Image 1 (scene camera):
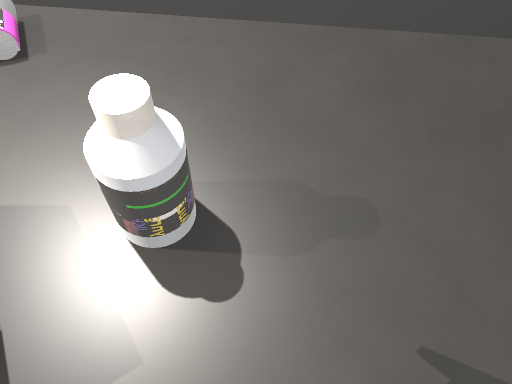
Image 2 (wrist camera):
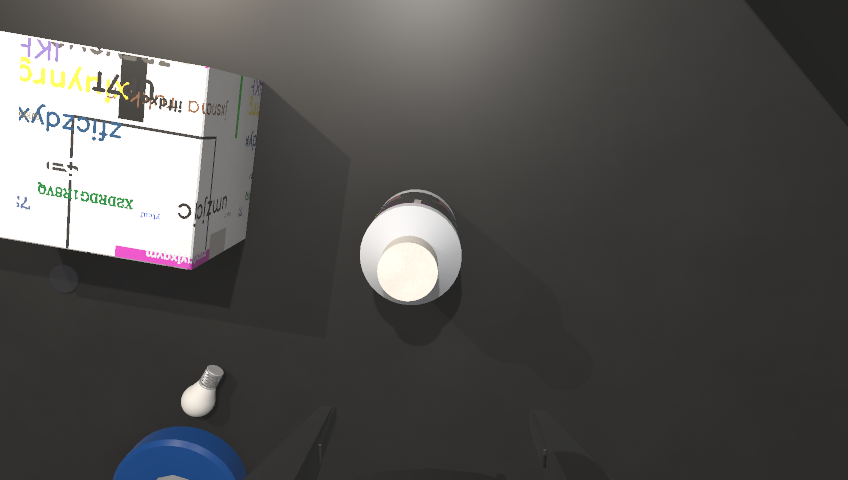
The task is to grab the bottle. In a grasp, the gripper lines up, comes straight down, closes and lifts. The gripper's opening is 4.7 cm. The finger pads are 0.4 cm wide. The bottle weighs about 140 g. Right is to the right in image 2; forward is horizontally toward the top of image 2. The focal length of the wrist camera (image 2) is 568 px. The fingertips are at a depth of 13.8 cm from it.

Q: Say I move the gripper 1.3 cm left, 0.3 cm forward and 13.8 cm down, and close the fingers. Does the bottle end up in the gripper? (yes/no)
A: yes
